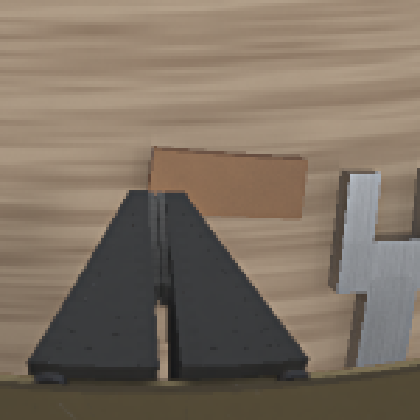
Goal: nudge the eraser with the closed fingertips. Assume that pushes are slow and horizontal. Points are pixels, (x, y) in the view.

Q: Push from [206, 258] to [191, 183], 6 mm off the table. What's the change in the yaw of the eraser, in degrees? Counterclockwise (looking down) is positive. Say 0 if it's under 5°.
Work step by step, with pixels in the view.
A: In the view, it goes mostly up.
The center of mass is at [226, 183].
The push's line passes left of the center of mass.
Pushing up, left of the center of mass, turns it clockwise.
Answer: -25
